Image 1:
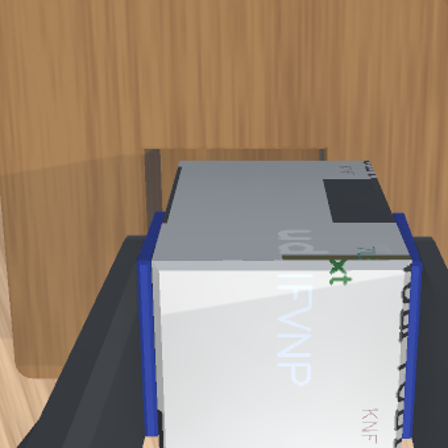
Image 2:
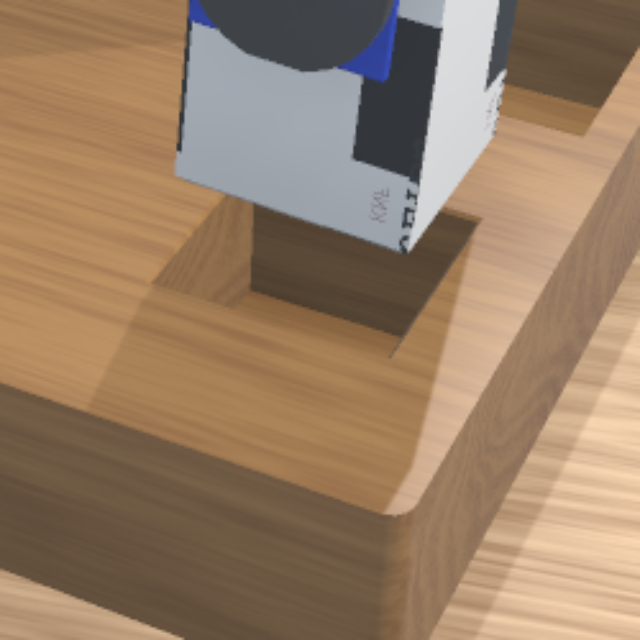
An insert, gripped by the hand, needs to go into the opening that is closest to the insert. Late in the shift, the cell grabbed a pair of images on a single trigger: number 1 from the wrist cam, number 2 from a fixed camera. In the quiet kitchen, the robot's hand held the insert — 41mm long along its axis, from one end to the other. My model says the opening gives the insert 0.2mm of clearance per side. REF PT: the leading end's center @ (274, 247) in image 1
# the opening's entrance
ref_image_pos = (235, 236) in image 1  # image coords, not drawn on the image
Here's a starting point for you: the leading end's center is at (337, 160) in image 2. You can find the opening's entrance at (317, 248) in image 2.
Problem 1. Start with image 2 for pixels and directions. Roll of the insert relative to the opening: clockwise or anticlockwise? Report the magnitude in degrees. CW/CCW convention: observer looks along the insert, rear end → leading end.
0°

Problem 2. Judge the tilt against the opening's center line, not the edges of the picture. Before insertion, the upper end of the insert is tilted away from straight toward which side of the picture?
Right

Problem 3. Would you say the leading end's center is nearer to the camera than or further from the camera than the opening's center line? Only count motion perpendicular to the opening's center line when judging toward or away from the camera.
further

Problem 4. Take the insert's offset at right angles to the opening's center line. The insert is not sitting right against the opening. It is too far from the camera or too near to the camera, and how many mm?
Too far from the camera, by 6 mm.

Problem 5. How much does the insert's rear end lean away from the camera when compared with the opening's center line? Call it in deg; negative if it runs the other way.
1

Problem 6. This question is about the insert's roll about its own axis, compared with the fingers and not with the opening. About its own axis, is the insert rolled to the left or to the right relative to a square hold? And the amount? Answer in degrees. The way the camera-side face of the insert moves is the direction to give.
0°

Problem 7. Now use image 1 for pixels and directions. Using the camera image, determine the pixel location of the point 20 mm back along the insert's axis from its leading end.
(277, 302)

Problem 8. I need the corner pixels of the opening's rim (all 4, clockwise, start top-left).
(143, 149), (324, 149), (322, 318), (150, 317)

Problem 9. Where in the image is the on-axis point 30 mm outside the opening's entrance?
(224, 307)

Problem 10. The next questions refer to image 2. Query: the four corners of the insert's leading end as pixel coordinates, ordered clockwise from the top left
(280, 76), (484, 140), (402, 253), (184, 180)

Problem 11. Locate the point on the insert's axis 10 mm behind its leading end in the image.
(347, 83)

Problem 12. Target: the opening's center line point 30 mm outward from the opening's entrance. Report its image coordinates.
(332, 13)

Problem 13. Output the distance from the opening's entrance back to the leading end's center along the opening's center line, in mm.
8

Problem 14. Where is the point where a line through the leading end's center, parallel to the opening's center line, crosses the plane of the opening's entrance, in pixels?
(333, 218)

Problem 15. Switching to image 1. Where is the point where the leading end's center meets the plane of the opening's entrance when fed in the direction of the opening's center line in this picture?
(274, 232)

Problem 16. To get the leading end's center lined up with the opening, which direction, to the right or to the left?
left
